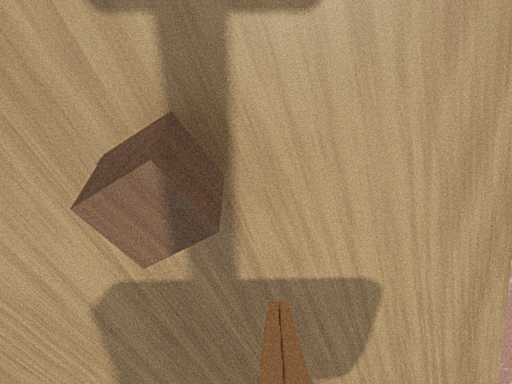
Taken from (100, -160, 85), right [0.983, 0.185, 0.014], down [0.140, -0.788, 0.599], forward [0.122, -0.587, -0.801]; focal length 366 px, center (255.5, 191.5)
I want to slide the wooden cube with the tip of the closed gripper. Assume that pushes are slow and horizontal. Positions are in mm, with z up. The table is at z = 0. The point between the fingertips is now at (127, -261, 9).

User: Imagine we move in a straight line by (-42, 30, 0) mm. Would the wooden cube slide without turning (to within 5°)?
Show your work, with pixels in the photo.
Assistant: The push goes from (278, 304) to (152, 221).
In the photo, it goes mostly left.
The center of mass is at (157, 190). Projected to the push's height, it's at (159, 184).
The push's line passes below the center of mass.
Pushing left, below the center of mass, turns it clockwise.
Answer: No.
